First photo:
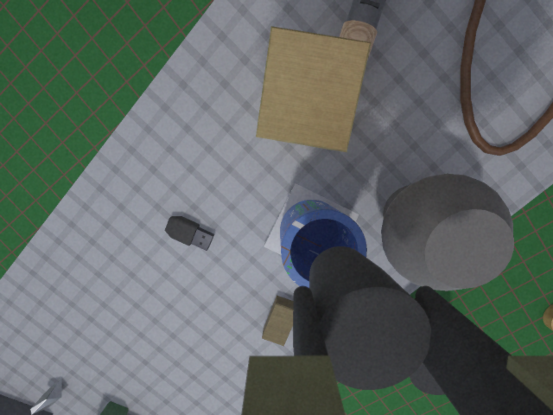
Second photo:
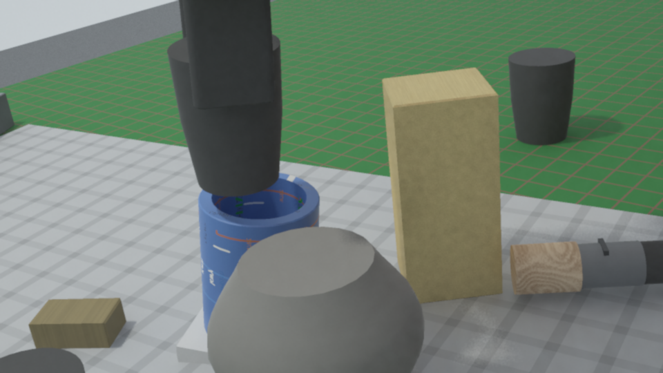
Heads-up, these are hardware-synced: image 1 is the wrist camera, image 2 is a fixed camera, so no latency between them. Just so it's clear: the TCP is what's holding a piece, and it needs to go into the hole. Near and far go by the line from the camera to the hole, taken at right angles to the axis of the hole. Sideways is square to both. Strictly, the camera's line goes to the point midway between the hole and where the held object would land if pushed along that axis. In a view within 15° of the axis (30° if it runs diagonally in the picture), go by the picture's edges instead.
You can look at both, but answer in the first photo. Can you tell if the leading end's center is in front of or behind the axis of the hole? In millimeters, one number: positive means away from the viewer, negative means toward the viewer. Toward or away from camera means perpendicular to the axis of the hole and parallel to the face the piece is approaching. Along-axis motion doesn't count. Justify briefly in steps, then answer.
The first photo: leading end at (339, 274), hole at (324, 252)
The second photo: leading end at (238, 177), hole at (259, 196)
Let g be the gap along the axis, d the offset away from the first photo's camera, and s the offset to the right in the first photo
s ≈ 0.5 mm
In the first photo it looks 12.0 mm out along the axis: 0.31 g + 0.95 d - 0.01 s = 12.0
In the second photo it looks 6.5 mm out along the axis: 0.89 g - 0.29 d - 0.35 s = 6.5
Solving: g = 10.5 mm, d = 9.2 mm
Final answer: +9.2
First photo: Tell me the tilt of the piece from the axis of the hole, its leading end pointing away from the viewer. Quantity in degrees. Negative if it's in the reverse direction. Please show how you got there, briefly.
Leading end at (339, 274)
30 mm back along its center line: (358, 311)
If it were straight, that would be at (358, 305)
The difference has a component of 5.9 px away from the viewer
At about 2.72 px/mm, that's 5.9 / 2.72 = 2.2 mm
Its back end leans asin(2.2 / 30) = 4° that way, so its leading end points toward the viewer
Final answer: -4
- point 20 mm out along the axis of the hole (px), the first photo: (332, 265)
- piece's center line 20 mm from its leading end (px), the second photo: (232, 121)
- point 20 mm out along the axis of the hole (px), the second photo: (258, 143)
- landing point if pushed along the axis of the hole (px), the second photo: (239, 205)
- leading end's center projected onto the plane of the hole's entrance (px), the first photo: (334, 267)
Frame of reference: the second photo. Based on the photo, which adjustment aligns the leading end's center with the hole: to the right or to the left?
right
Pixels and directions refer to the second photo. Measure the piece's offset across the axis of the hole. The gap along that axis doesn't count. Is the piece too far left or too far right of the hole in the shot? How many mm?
Left, 6.8 mm
